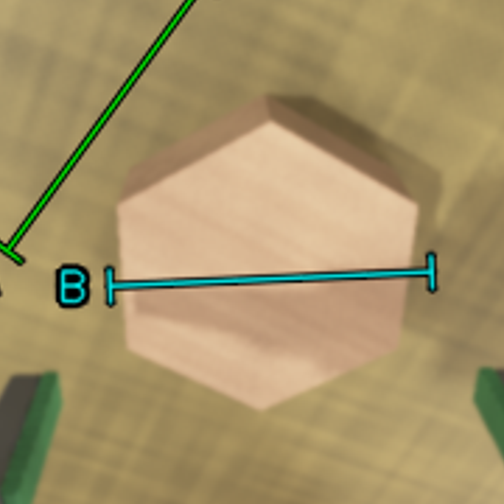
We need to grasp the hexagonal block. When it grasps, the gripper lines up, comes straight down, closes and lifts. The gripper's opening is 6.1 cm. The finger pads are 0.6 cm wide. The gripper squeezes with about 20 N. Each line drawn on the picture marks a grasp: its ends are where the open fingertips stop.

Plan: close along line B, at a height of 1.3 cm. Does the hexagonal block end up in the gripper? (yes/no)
yes
